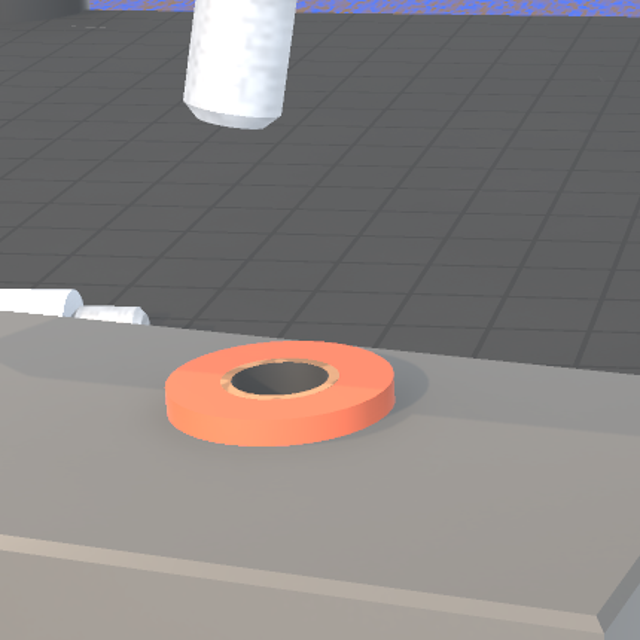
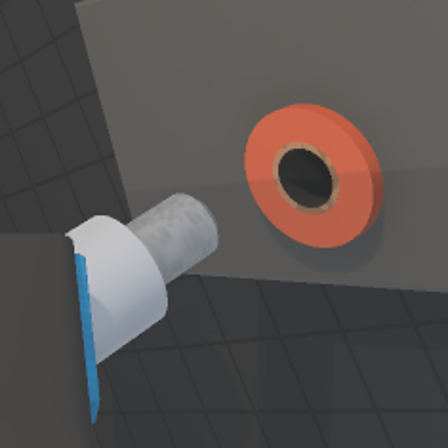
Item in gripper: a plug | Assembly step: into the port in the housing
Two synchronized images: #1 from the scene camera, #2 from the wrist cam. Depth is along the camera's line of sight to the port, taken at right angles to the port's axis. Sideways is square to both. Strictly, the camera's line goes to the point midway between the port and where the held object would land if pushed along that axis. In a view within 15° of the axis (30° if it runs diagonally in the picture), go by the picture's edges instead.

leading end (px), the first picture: (230,121)
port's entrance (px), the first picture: (280,378)
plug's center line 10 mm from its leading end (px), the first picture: (244,17)
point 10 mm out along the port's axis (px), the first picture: (273,283)
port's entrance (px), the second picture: (305,178)
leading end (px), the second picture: (199,218)
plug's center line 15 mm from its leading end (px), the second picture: (119,271)
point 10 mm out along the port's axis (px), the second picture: (265,197)
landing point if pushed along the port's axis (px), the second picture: (312,163)
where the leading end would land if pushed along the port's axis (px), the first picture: (250,384)
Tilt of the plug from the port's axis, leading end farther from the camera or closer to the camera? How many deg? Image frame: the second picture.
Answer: 11 deg closer
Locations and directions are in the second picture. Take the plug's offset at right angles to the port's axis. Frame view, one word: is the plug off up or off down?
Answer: up
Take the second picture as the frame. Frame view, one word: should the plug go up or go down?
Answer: down
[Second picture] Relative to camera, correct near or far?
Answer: Far
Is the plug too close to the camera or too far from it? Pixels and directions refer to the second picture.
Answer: Too close
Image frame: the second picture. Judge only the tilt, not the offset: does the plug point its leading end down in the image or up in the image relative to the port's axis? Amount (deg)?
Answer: 6 deg up
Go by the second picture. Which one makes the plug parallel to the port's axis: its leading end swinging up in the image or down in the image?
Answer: down
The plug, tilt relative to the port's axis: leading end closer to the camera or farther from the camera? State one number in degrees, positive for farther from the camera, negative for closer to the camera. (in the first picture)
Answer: -5
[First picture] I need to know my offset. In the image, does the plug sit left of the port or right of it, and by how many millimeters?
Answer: Left of it, 2.9 mm
